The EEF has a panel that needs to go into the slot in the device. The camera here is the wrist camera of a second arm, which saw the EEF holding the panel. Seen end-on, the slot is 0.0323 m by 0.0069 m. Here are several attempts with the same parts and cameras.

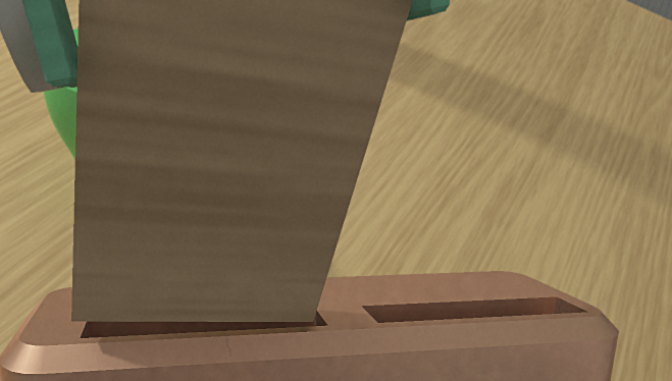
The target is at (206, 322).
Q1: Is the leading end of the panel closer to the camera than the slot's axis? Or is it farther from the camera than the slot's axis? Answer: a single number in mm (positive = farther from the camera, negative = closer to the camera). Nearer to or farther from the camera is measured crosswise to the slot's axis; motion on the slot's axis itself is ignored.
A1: -1.6
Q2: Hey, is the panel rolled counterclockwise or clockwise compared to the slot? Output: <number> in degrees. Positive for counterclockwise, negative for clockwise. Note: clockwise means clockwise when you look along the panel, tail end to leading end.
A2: 6

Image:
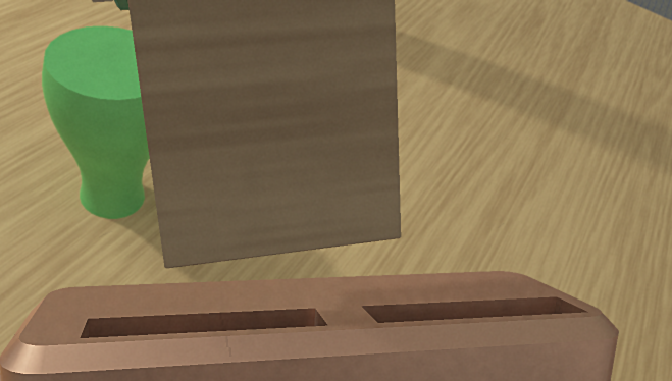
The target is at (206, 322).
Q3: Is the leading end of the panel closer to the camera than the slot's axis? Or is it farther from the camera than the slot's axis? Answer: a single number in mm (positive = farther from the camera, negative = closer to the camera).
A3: 0.7
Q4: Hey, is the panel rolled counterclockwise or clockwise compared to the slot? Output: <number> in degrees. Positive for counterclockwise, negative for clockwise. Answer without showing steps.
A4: 0

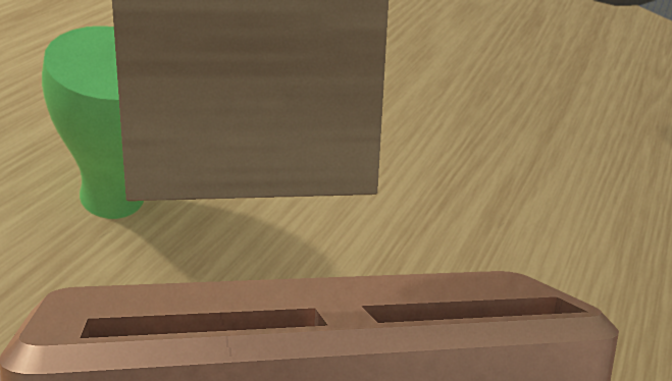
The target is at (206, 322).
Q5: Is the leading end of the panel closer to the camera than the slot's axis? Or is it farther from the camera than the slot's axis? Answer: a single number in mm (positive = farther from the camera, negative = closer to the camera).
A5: -0.7
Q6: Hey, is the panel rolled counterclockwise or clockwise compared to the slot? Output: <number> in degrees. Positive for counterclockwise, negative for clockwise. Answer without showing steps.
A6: -2

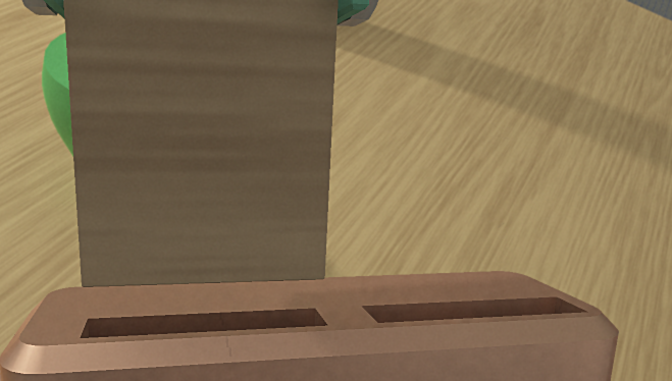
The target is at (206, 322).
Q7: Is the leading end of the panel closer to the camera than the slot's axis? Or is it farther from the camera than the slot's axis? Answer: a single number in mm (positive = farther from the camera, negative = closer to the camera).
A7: -0.1
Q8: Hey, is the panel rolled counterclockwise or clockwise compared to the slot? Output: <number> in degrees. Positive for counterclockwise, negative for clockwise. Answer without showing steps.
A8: 0

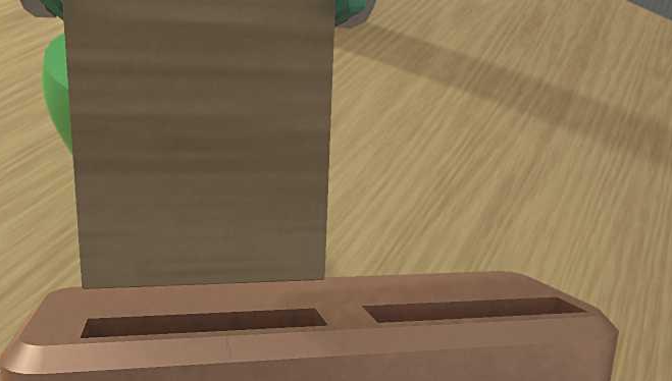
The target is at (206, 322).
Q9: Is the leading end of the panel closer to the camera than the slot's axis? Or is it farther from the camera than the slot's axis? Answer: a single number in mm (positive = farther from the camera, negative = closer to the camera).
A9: 0.0
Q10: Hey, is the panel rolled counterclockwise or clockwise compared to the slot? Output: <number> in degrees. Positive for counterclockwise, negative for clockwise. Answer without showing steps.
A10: 0

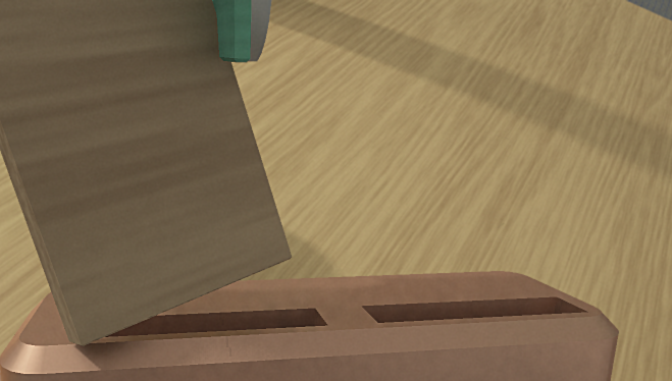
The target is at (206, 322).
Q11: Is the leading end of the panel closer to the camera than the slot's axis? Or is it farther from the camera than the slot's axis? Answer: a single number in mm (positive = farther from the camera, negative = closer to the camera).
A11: -1.2
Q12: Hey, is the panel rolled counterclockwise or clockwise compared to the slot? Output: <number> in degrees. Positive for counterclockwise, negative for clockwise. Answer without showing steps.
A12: 26

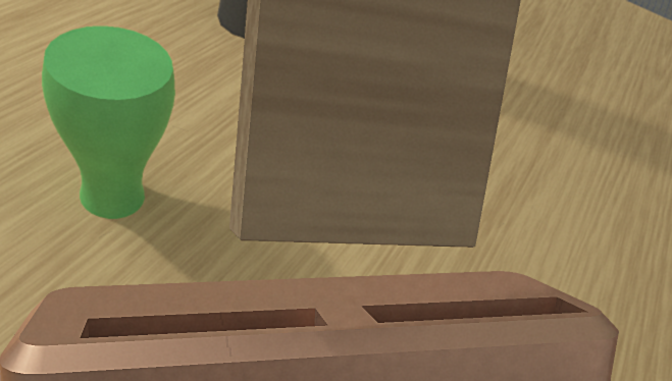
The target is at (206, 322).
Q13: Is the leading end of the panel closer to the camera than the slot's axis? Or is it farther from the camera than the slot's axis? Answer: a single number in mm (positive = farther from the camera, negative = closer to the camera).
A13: -2.5
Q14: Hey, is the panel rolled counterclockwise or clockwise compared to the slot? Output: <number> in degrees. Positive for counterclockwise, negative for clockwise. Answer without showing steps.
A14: 6

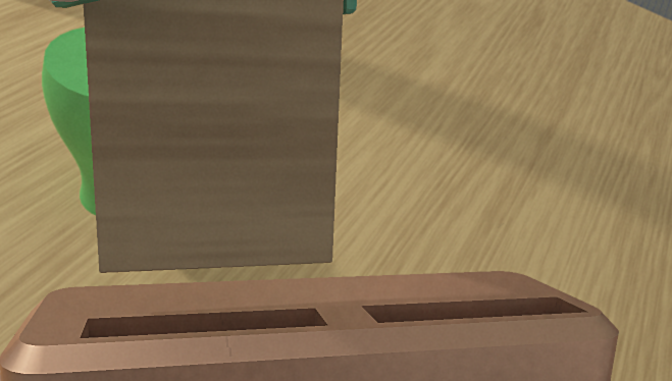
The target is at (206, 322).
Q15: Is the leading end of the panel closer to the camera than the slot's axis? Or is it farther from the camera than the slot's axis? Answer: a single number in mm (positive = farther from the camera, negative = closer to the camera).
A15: 2.6
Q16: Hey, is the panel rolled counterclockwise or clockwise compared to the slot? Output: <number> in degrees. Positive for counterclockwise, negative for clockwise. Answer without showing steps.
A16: 2
